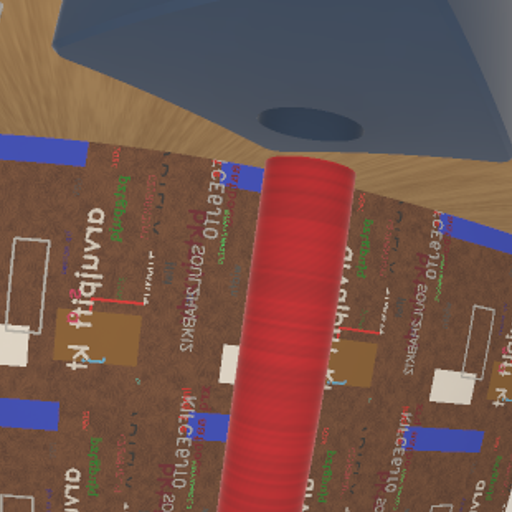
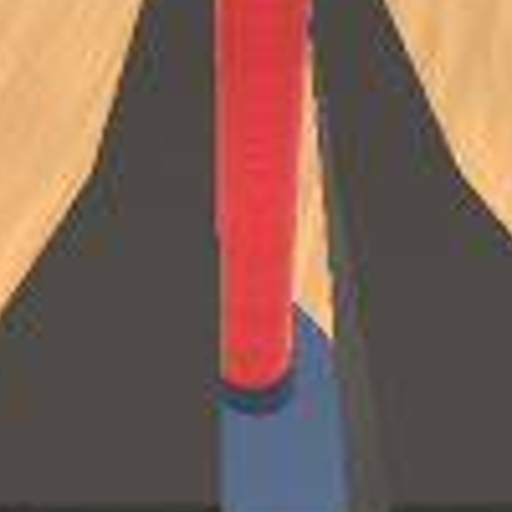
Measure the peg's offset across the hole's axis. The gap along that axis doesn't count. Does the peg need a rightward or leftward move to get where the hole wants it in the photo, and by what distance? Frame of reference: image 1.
Leftward, 0.6 mm
